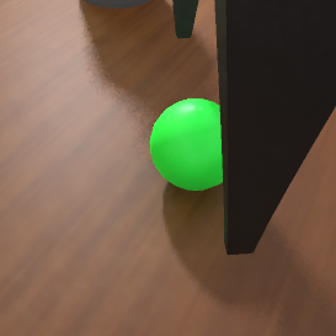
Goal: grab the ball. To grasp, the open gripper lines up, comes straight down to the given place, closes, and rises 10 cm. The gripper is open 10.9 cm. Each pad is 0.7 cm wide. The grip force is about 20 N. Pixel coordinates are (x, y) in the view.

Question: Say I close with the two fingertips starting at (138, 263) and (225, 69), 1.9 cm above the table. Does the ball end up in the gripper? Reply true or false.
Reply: true
